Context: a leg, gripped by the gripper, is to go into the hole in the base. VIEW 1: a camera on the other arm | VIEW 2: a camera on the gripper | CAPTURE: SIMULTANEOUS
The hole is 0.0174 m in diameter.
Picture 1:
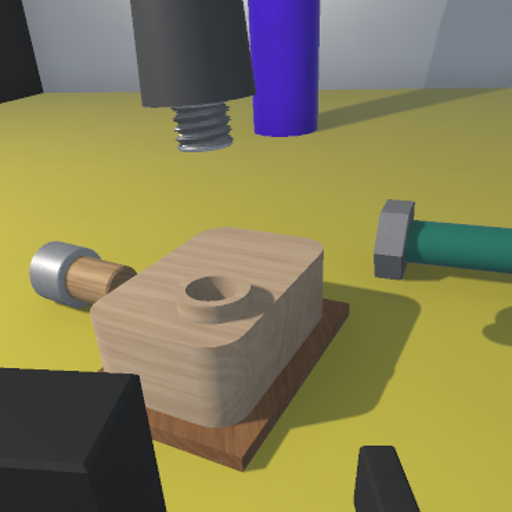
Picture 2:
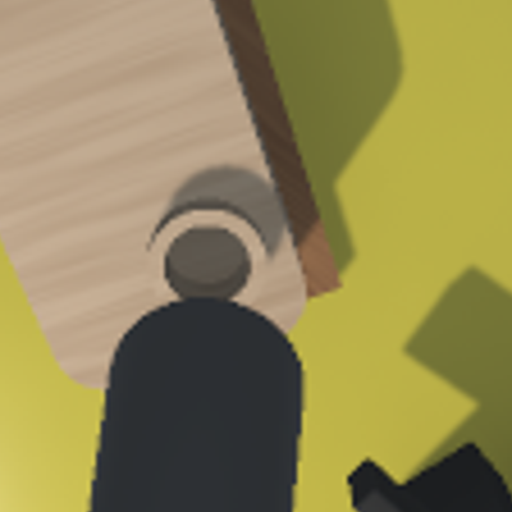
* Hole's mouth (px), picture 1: (212, 288)
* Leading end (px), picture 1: (205, 146)
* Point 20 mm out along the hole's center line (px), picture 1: (207, 227)
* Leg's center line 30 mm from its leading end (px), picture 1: (189, 20)
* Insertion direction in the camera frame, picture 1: [0.05, 0.85, 0.53]
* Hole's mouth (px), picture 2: (207, 266)
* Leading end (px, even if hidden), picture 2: (210, 352)
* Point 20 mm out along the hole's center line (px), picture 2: (208, 307)
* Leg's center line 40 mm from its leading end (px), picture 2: (193, 488)
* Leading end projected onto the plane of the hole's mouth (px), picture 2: (207, 256)
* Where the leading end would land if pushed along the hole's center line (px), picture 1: (218, 285)

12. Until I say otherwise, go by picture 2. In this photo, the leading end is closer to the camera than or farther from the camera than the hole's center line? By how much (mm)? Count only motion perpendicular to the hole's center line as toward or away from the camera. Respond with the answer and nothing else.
Closer, 2 mm

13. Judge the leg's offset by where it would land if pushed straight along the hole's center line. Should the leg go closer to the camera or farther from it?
Farther

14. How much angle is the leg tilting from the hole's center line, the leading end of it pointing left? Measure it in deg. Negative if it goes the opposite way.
-4

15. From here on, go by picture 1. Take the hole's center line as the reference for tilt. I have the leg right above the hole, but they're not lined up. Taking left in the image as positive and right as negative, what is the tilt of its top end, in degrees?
2°

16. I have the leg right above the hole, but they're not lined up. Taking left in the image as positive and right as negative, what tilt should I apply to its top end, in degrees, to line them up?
-2°
